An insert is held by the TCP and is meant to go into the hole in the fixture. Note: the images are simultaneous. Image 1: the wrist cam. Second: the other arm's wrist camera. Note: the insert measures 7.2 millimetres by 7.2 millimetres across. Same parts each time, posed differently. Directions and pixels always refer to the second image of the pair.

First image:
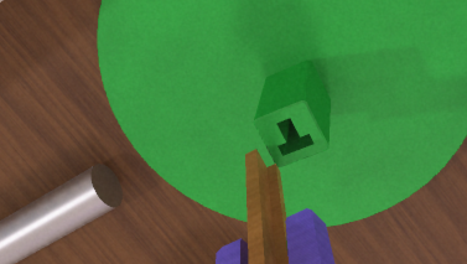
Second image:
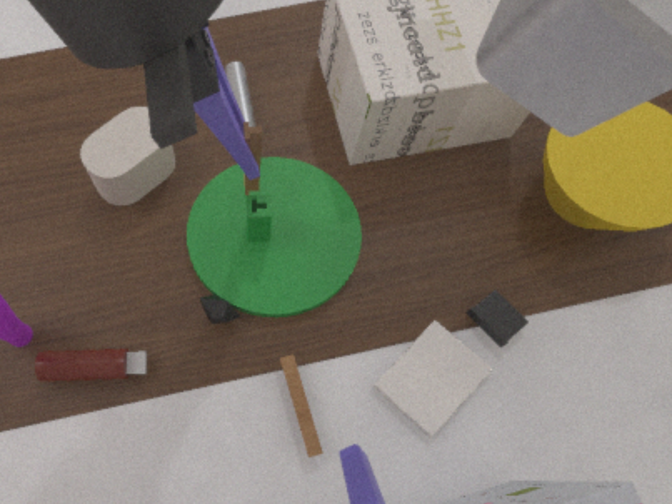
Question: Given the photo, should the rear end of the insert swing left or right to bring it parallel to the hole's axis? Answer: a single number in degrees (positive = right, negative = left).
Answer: -1

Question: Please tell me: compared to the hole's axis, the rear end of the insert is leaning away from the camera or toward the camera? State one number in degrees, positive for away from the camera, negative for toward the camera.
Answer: -9

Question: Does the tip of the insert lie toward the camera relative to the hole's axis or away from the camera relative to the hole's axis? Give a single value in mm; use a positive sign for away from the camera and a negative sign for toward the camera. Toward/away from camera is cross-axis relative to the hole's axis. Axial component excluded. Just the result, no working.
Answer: 9.4

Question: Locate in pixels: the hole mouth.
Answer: (259, 205)

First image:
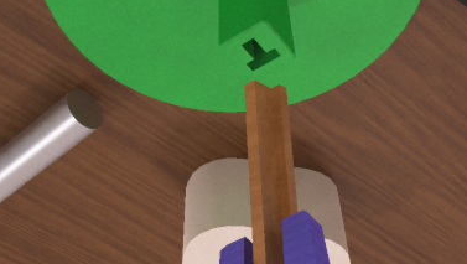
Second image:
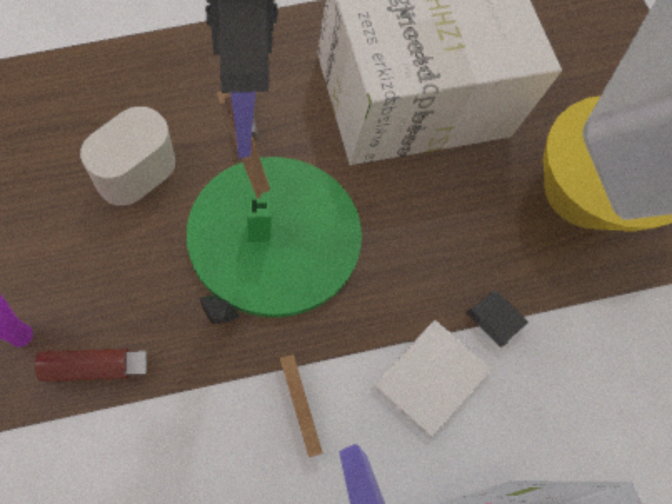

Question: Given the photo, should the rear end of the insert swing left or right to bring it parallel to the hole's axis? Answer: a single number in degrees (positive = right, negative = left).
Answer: 17

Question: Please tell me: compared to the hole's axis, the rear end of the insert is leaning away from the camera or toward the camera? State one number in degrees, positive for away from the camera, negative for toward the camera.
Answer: 9

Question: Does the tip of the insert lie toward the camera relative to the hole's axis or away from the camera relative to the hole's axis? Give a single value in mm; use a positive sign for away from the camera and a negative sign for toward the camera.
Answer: -1.2

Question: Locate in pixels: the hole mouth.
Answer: (259, 205)

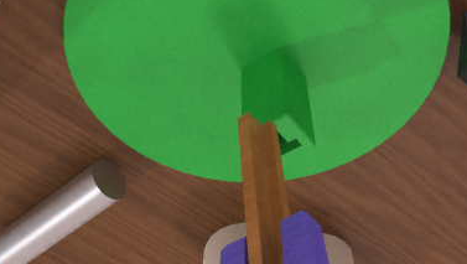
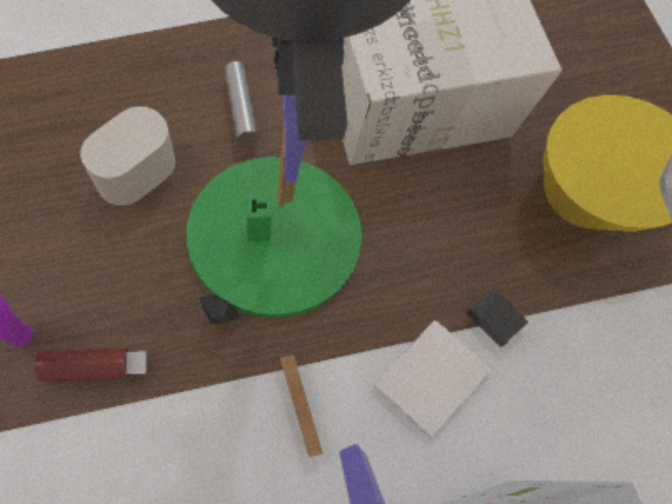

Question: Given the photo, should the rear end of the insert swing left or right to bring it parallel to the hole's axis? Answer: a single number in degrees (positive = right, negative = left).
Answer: 0

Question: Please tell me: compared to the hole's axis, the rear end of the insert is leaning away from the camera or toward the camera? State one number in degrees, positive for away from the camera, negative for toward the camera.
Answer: -3

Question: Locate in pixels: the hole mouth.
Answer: (259, 205)

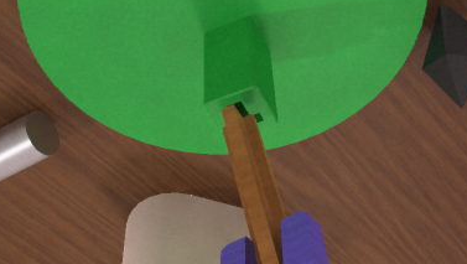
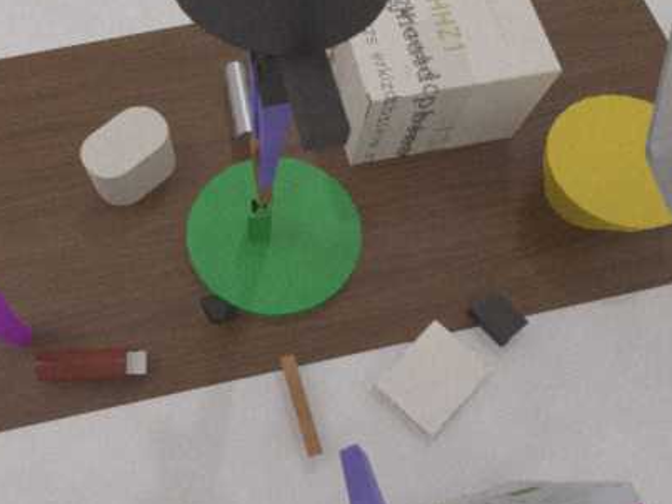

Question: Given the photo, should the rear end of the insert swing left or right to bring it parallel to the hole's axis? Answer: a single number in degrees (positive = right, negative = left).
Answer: 4

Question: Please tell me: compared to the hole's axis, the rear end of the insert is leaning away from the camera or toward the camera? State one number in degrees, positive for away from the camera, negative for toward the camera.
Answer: -9

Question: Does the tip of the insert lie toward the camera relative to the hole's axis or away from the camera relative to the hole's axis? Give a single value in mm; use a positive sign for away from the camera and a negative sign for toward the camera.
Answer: 0.5

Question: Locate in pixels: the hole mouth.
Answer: (259, 205)
